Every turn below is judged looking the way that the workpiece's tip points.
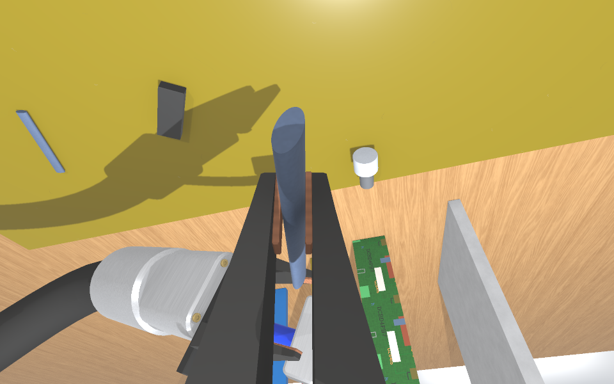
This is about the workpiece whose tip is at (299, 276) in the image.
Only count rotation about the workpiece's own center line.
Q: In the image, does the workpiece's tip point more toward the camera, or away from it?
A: Away
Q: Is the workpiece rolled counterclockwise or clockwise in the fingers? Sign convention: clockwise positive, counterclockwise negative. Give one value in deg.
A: 15
